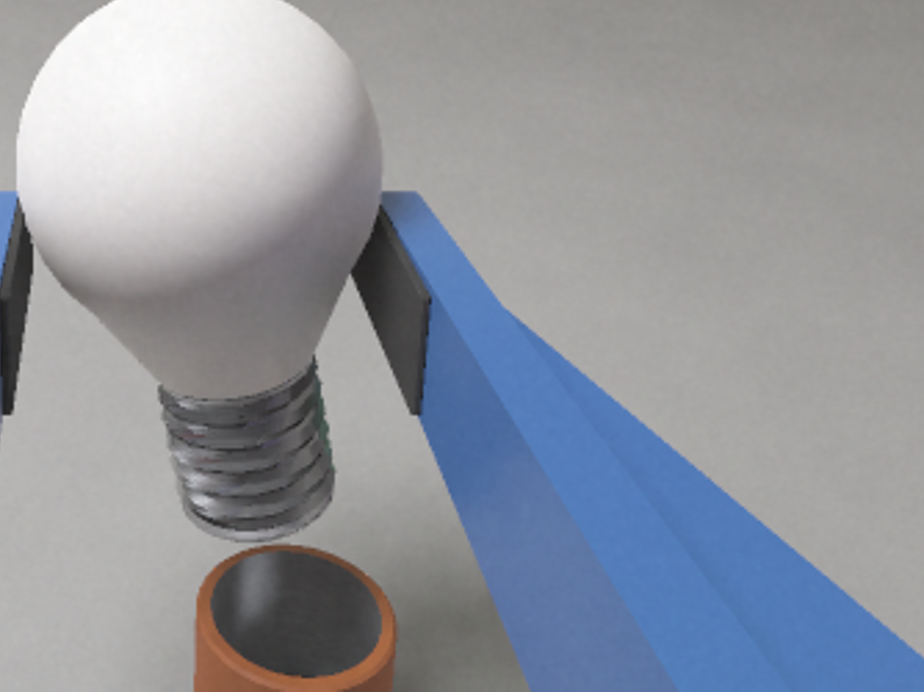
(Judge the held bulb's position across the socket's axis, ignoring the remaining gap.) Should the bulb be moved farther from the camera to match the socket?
No
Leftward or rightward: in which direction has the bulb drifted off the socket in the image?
Leftward
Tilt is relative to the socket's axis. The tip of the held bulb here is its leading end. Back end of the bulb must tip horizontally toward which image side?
Right
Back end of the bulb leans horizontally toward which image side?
Left
